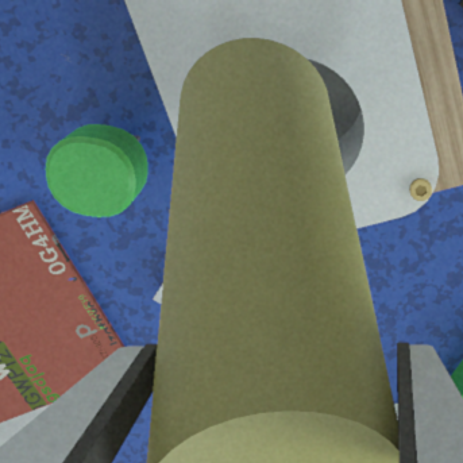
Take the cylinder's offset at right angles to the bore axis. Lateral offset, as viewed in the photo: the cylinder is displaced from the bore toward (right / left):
Left

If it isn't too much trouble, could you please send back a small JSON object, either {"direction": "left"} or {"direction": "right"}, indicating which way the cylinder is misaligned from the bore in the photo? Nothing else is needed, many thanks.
{"direction": "left"}

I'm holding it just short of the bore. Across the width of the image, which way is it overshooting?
To the left.

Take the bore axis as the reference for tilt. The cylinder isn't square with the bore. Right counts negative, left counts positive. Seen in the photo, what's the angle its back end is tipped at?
-7°

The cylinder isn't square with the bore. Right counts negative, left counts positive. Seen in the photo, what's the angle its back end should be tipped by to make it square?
7°

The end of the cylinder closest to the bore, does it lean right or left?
It leans left.

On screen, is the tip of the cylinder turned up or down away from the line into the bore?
up

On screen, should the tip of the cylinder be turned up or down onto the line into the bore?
down

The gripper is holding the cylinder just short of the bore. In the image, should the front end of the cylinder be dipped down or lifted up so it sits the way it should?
down

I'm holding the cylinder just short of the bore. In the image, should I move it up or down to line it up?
down

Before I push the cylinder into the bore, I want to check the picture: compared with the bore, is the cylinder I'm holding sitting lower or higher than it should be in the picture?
higher
